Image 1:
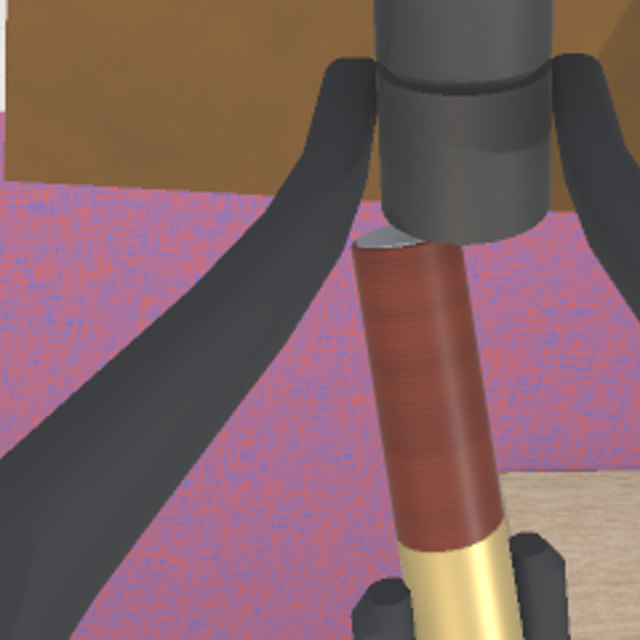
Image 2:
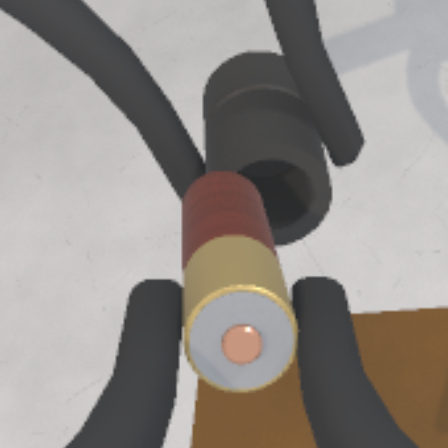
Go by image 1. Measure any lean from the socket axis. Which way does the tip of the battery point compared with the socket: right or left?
Left
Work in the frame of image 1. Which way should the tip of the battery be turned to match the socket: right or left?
Right
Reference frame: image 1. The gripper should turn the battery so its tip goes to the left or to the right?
So the tip goes to the right.
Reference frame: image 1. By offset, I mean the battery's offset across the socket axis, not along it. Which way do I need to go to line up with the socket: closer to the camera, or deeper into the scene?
Deeper into the scene.
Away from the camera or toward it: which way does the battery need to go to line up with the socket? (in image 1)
away
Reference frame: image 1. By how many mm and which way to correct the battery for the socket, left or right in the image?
6.0 mm right
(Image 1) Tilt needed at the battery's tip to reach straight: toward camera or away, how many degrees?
Toward, 18°
